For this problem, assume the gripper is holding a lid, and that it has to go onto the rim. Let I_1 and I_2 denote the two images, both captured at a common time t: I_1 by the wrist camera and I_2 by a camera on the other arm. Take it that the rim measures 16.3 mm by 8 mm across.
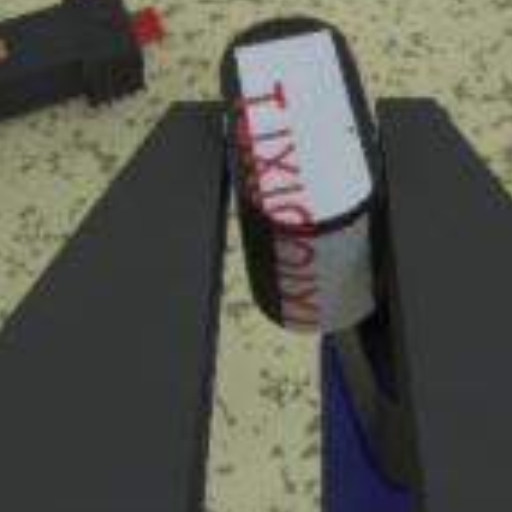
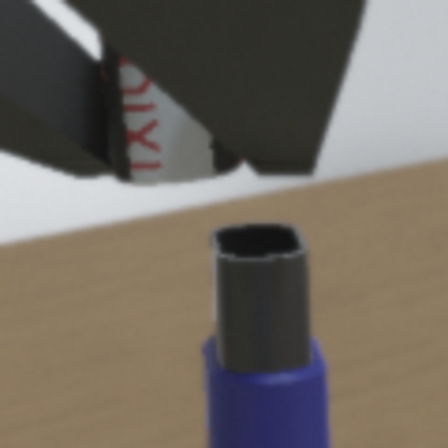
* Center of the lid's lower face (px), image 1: (306, 221)
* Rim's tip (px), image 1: (398, 309)
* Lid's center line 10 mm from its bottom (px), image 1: (299, 135)
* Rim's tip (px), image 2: (257, 240)
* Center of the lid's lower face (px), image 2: (182, 165)
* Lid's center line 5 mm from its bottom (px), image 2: (176, 109)
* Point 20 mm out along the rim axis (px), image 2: (246, 10)
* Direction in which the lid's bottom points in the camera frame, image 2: [0.10, 0.98, 0.18]
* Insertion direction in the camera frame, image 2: [0.05, 0.98, 0.17]
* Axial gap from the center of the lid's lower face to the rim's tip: 6.1 mm
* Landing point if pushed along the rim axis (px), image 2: (185, 231)
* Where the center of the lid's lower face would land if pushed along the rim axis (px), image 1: (307, 271)

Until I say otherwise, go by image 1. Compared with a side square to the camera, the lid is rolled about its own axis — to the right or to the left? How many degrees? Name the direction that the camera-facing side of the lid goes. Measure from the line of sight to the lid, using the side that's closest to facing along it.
7° right

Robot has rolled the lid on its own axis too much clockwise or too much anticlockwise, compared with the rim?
clockwise

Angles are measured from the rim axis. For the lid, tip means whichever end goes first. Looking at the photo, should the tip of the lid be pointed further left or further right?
It should be pointed further left.

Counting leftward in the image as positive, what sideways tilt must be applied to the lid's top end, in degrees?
-3°

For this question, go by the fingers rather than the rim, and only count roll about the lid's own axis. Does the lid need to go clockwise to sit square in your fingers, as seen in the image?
Yes

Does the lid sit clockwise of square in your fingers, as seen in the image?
No

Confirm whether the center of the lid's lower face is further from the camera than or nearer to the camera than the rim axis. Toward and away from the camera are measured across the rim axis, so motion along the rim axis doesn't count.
Further
